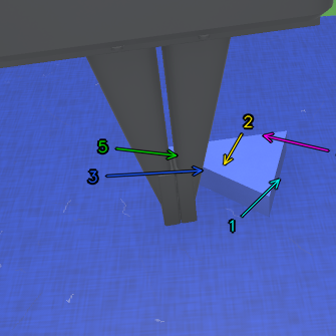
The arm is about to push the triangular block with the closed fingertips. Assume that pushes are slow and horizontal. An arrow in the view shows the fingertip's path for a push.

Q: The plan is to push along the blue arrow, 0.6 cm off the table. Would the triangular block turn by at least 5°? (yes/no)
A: yes
